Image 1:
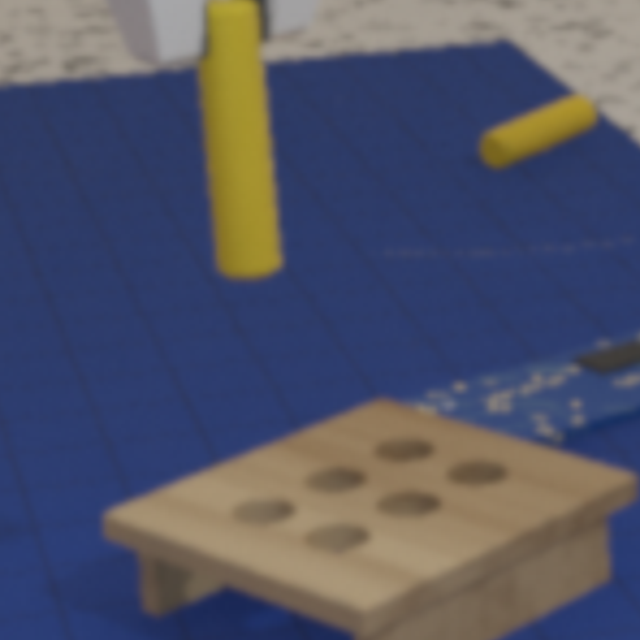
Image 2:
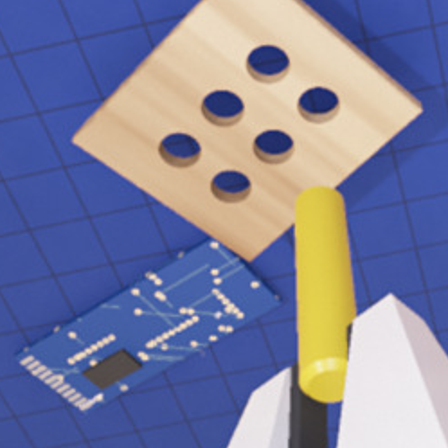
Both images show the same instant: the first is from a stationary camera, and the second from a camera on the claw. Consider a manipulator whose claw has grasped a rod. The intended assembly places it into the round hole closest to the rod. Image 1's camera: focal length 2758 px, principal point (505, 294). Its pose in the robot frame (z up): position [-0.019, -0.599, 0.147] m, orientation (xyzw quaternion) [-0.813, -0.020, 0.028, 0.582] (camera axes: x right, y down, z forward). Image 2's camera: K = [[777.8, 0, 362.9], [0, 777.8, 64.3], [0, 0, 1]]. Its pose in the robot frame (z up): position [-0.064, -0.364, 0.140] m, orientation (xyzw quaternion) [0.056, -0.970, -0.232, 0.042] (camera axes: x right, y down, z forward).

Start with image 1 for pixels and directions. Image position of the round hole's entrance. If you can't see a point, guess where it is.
(263, 511)

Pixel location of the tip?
(250, 273)

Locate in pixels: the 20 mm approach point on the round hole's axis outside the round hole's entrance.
(255, 357)

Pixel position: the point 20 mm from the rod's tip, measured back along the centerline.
(234, 107)

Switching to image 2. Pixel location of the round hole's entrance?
(318, 105)

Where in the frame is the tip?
(319, 201)

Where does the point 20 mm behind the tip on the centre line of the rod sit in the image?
(326, 302)

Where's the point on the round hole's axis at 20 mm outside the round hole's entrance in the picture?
(319, 166)

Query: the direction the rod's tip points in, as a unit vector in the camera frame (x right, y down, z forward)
[-0.09, -0.50, 0.86]

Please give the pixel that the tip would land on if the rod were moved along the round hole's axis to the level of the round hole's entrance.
(318, 99)

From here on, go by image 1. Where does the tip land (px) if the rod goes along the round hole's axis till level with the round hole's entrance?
(263, 515)

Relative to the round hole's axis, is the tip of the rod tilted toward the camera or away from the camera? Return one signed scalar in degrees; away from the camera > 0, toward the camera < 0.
-3

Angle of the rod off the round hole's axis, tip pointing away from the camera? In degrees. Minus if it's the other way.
-3

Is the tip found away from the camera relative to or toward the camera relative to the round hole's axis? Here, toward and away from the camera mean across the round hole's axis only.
Toward

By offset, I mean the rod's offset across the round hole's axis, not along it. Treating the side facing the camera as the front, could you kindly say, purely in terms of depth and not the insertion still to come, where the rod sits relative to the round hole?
In front of it

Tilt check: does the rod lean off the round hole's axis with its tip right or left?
Right

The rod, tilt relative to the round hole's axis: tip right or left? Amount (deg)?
2° right

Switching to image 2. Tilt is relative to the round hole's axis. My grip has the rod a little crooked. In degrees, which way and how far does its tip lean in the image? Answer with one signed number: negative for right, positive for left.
2°

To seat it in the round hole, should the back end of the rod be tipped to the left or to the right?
left
